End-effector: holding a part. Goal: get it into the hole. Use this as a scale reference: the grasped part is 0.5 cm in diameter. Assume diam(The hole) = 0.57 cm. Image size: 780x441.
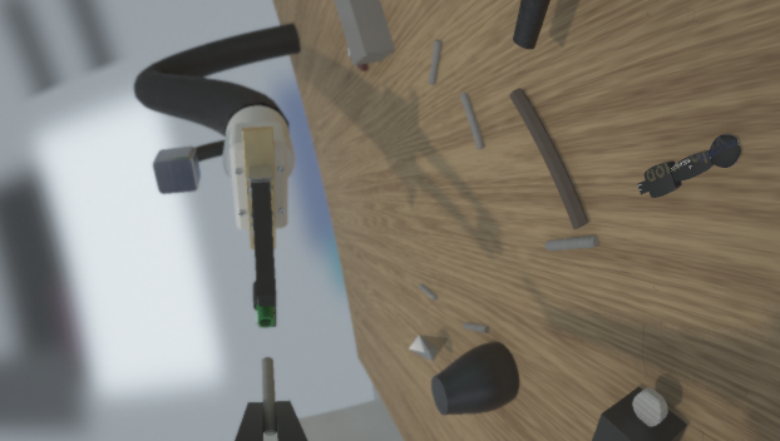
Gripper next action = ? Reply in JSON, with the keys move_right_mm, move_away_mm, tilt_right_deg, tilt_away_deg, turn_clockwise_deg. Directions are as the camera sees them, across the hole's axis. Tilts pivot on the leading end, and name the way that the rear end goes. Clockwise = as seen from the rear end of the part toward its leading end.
{"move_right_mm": 0.1, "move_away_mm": 0.0, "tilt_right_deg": 0, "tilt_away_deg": 0, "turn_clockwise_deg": 0}

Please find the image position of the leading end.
(267,359)

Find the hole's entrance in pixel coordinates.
(265,322)

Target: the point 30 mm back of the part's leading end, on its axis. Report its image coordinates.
(269,423)

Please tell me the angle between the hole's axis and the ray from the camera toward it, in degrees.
51°

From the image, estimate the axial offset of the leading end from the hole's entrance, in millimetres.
20.2 mm

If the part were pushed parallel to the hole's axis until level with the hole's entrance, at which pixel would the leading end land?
(265,322)

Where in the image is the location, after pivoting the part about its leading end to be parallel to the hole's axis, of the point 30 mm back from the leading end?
(270,423)
